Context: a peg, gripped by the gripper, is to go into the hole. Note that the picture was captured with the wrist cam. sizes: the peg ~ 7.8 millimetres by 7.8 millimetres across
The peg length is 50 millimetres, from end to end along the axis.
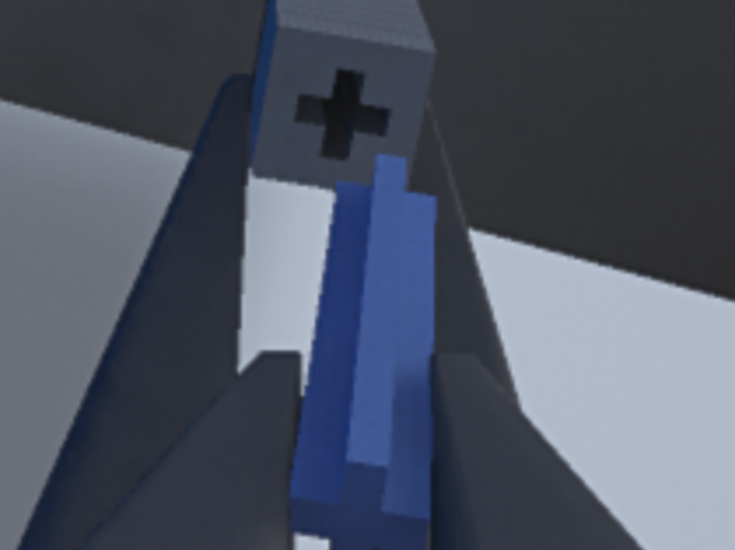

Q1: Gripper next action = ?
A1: Tilt the peg's tail end 5.8° right, pivoting on its tip. Shift the peg 2.0 mm left and 3.2 mm closer to the camera. Then slide it straight in.

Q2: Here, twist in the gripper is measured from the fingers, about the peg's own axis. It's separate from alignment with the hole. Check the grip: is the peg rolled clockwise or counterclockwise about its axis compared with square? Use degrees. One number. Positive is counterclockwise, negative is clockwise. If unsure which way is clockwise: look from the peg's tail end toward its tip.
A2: -8.6

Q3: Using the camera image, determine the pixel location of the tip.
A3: (383, 202)

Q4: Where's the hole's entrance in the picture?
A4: (342, 115)

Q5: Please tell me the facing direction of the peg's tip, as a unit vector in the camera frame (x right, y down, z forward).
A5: [0.08, -0.35, 0.93]

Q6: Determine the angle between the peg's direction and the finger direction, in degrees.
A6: 10.1°

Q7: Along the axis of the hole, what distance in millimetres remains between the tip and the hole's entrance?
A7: 15.3 mm

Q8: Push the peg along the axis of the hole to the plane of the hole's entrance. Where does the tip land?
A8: (371, 145)

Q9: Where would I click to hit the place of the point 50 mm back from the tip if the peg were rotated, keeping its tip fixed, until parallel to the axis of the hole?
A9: (444, 492)

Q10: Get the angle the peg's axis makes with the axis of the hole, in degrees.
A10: 5.9°
